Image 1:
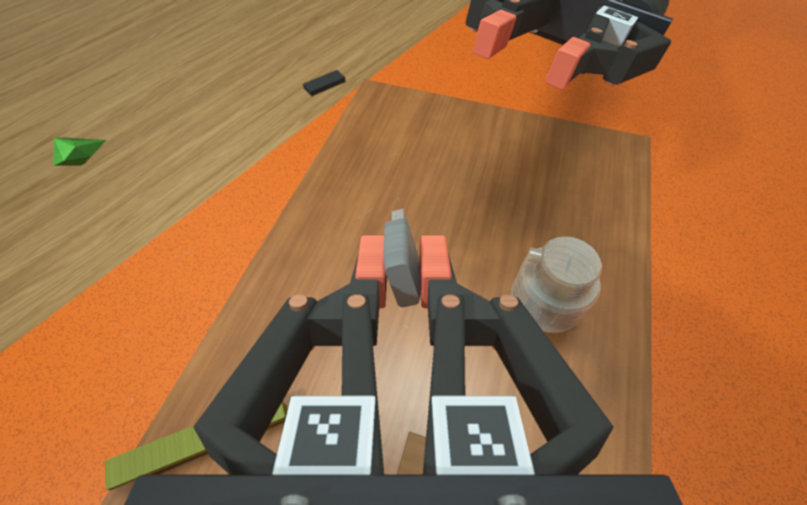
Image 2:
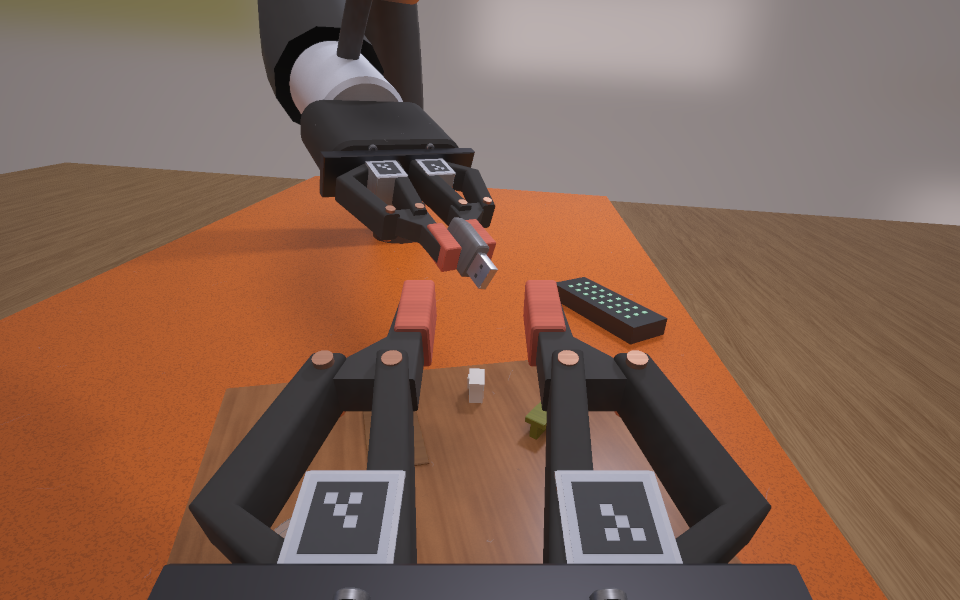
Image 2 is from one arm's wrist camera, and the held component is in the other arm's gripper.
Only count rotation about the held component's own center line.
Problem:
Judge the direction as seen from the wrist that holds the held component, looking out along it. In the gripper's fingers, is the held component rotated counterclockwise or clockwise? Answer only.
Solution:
counterclockwise

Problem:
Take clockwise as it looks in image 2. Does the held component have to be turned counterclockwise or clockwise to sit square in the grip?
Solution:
counterclockwise

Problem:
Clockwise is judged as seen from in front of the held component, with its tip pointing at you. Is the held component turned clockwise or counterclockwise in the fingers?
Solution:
clockwise
